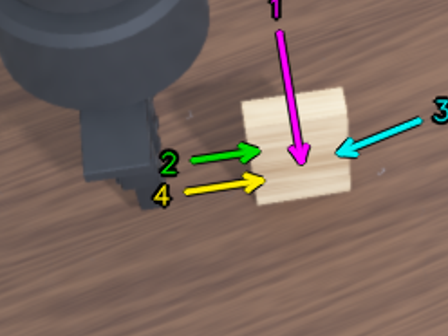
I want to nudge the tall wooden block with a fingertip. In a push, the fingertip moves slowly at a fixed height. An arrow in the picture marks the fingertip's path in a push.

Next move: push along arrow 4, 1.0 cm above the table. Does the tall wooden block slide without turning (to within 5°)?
Yes.
